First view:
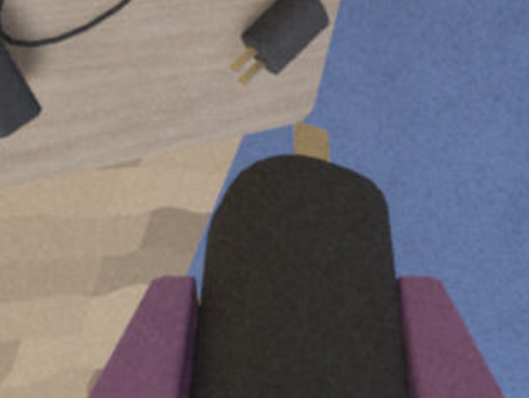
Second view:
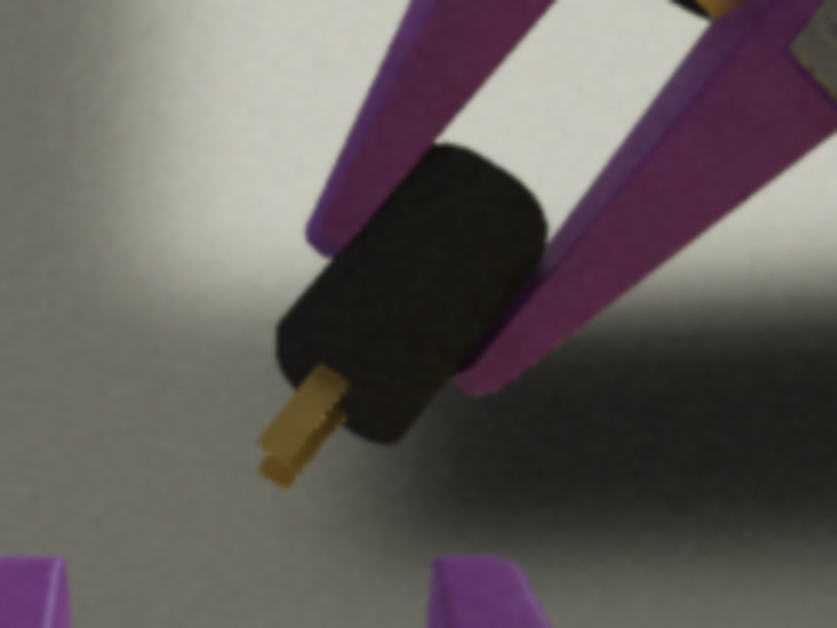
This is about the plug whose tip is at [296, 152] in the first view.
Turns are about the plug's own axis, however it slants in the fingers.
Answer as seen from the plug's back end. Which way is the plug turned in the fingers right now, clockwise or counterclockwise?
clockwise
